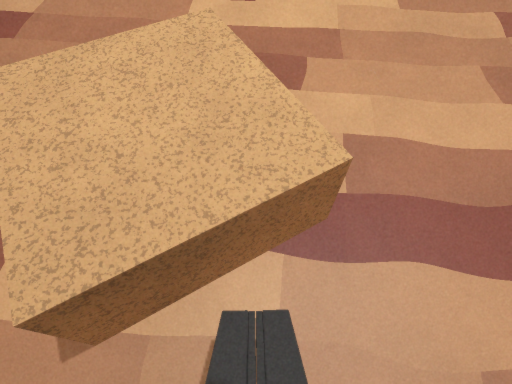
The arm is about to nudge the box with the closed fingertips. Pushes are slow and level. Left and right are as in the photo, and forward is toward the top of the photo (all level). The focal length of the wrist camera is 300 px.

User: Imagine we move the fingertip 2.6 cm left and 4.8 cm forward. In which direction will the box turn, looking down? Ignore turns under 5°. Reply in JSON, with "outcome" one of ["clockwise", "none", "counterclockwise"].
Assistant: {"outcome": "none"}
